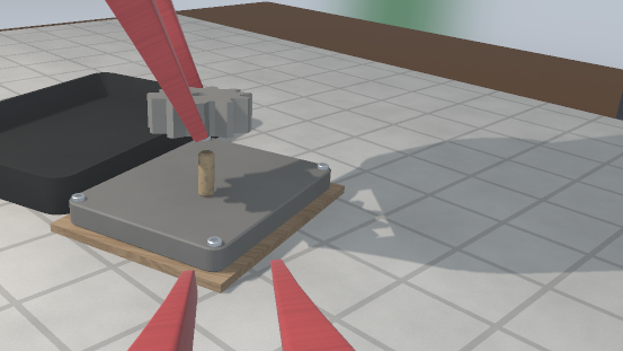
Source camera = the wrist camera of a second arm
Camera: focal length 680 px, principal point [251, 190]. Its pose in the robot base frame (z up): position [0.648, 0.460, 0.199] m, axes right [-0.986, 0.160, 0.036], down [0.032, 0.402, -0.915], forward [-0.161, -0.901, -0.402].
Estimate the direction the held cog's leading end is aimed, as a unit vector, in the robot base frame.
[-0.01, 0.11, -0.99]
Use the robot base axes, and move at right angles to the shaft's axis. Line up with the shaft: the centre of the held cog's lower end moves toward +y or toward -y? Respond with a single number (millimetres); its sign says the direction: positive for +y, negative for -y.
-2.1
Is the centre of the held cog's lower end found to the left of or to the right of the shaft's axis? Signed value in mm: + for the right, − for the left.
-3.2
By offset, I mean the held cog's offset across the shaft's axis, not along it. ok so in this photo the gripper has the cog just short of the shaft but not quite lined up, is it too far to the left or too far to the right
too far to the left
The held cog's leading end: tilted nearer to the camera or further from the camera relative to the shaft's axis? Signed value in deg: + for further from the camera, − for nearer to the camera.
-6
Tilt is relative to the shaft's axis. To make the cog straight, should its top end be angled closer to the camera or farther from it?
It should be angled closer to the camera.
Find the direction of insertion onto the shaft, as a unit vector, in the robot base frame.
[0.00, 0.00, -1.00]
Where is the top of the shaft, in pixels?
[206, 152]
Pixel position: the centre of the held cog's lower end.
[200, 128]
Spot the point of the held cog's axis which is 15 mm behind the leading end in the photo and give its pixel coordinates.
[200, 97]
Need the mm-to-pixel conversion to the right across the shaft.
2.0
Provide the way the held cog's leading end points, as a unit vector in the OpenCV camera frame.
[-0.01, 0.95, 0.30]
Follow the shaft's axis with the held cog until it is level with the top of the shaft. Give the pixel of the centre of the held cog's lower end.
[200, 153]
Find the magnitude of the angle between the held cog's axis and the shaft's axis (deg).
6°
